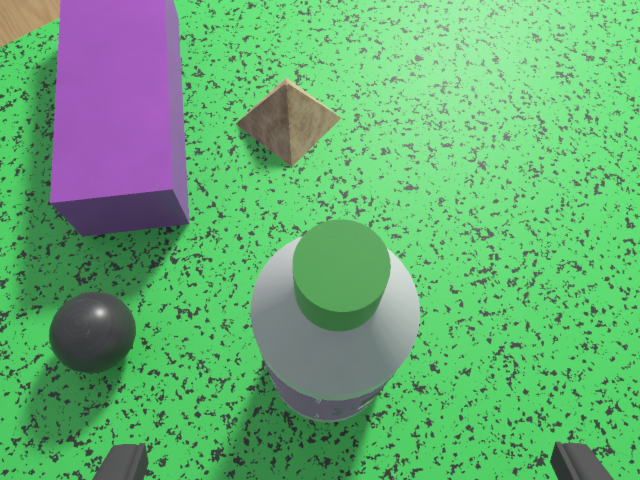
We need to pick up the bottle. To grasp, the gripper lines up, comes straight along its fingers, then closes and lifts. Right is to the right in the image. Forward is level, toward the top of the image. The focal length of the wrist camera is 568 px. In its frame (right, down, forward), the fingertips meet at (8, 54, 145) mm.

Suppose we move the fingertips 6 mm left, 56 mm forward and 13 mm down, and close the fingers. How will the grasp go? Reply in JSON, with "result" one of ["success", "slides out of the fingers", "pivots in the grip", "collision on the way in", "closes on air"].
{"result": "success"}
